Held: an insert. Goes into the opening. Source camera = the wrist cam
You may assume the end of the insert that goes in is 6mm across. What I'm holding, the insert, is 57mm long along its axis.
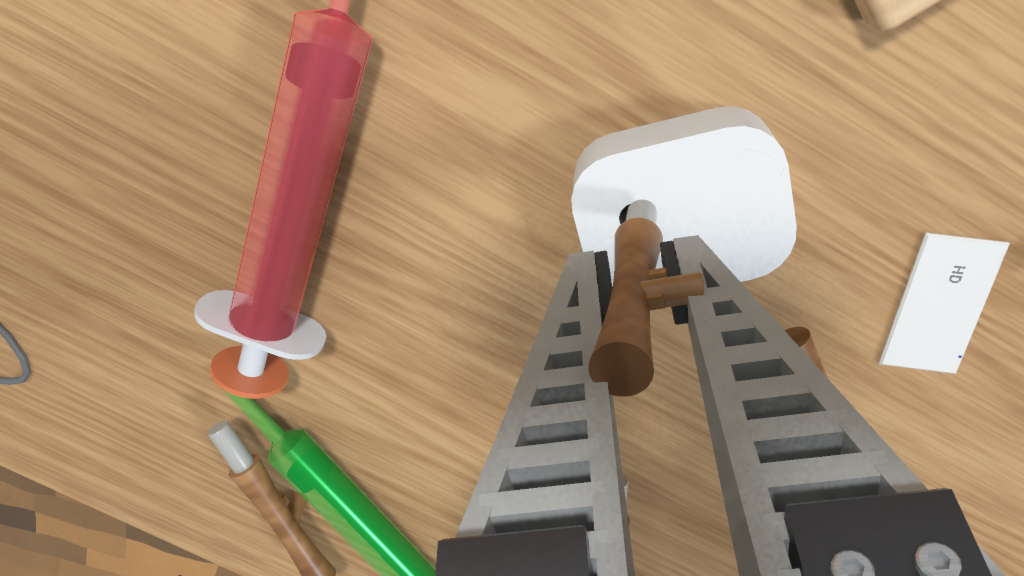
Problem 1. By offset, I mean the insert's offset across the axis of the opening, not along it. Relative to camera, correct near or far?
Far
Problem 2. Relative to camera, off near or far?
Near
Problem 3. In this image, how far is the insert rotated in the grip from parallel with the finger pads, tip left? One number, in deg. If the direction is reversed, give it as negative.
-8
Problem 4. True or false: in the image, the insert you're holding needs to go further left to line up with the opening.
True
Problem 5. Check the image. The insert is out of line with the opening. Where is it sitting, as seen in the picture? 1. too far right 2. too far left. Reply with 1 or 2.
1
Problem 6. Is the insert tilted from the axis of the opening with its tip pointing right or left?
right
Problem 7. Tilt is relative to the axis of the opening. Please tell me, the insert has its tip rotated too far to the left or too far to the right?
Too far to the right.
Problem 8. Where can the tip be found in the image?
(642, 212)
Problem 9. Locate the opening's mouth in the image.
(635, 218)
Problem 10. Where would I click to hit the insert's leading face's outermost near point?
(640, 198)
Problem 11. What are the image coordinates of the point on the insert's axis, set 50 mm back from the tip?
(624, 342)
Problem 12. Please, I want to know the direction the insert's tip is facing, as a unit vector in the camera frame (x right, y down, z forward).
[0.20, -0.46, 0.87]
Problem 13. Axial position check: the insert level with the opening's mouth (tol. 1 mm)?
no
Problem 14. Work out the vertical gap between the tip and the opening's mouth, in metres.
0.0038 m
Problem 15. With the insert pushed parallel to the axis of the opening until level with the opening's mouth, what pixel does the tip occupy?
(641, 205)
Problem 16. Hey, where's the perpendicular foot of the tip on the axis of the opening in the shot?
(636, 225)
